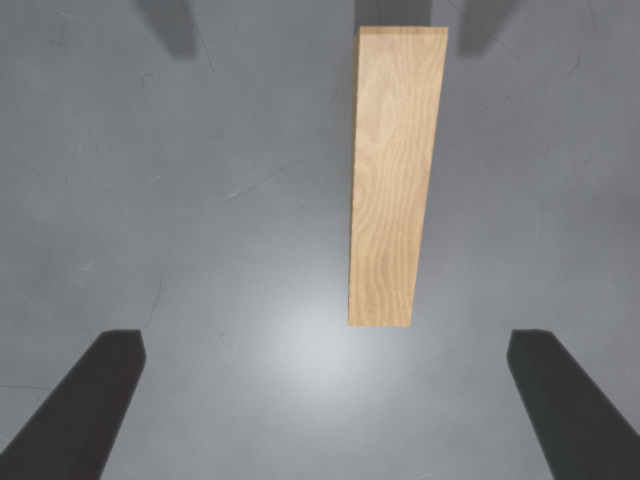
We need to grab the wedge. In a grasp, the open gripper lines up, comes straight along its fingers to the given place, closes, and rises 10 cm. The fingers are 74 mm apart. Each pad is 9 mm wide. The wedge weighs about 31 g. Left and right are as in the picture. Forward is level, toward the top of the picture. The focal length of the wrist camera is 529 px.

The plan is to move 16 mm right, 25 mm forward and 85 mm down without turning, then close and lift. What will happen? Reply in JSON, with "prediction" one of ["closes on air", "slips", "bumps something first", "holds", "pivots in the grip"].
{"prediction": "holds"}

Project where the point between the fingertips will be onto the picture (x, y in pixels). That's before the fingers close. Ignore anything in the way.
(371, 162)

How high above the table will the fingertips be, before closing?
9 mm

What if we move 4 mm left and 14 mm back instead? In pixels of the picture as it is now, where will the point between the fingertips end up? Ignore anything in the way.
(304, 403)

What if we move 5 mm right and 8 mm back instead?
(349, 379)
